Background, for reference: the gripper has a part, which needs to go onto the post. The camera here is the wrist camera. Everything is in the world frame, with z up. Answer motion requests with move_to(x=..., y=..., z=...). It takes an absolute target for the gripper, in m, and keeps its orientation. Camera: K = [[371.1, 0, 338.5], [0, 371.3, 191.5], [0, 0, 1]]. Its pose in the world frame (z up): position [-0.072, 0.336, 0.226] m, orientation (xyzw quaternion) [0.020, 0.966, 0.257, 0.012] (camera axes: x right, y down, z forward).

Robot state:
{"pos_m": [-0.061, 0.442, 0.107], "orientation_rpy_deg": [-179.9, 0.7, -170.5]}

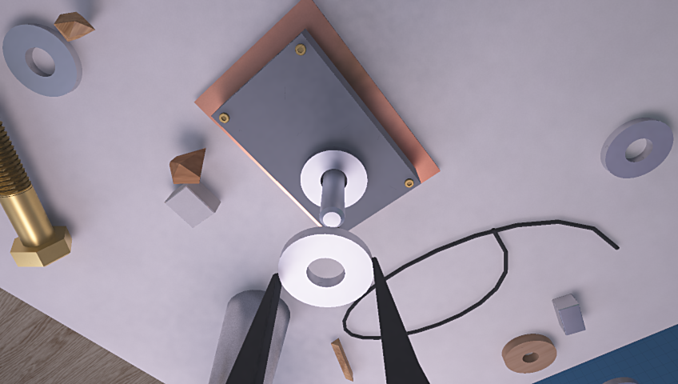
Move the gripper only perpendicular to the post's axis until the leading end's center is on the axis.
move_to(x=-0.063, y=0.441, z=0.107)

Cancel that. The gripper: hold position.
move_to(x=-0.061, y=0.442, z=0.107)
